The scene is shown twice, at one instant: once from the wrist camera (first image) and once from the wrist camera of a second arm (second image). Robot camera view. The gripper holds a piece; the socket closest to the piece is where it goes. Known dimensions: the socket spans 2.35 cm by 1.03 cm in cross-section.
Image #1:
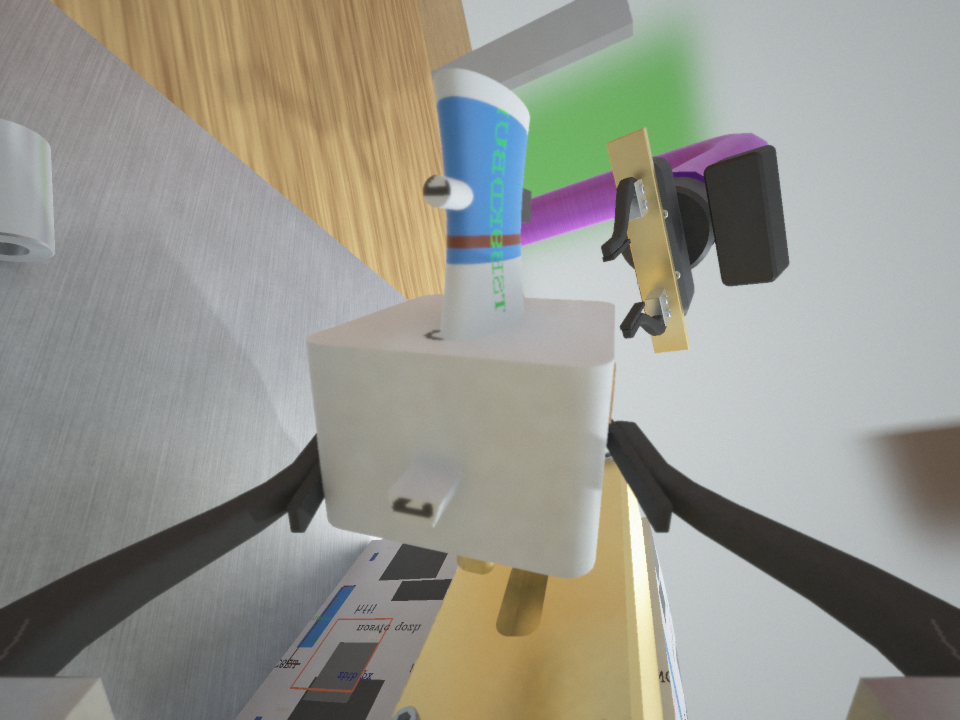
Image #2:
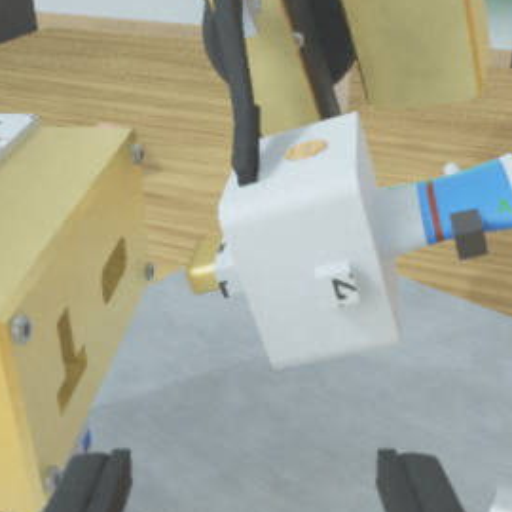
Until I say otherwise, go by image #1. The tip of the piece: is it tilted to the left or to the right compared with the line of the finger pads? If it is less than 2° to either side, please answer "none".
none
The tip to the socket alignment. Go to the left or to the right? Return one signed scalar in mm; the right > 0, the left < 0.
4.3
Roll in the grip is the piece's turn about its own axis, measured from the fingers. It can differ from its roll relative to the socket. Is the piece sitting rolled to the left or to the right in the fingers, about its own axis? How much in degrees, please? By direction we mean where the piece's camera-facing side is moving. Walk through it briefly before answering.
Across its tip, its midline runs from (470, 536) to (502, 542)
Square in the fingers, that would run from (469, 539) to (503, 539)
So it's rolled about 17° to the left
Answer: Left, 17°
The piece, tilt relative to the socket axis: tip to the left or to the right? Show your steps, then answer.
Tip at (486, 539)
50 mm back along its center line: (487, 312)
If it were straight, that would be at (413, 319)
The difference has a component of 71.1 px to the right
At about 5.28 px/mm, that's 71.1 / 5.28 = 13.5 mm
Its tail end leans asin(13.5 / 50) = 16° that way, so its tip points to the left
Answer: Left
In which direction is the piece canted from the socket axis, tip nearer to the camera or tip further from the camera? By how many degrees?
Further, 8°
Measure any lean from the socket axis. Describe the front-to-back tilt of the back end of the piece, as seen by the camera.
Leaning toward the camera
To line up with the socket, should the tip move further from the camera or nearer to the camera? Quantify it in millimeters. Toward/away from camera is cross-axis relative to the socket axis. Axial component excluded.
Further, 5.0 mm
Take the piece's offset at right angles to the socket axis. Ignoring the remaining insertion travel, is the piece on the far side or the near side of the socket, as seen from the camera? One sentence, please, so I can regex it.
It is on the near side.
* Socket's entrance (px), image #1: (524, 594)
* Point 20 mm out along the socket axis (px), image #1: (501, 521)
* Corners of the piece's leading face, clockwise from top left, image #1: (482, 509), (512, 514), (490, 576), (454, 568)
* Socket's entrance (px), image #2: (114, 269)
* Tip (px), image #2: (196, 267)
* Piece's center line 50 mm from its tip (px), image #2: (382, 222)
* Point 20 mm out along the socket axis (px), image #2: (190, 273)
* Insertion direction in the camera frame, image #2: [-0.99, -0.05, 0.10]
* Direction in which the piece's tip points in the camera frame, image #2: [-0.94, 0.20, 0.26]
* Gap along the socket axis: 20.3 mm
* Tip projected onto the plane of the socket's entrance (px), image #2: (121, 264)
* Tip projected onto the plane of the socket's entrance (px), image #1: (511, 616)
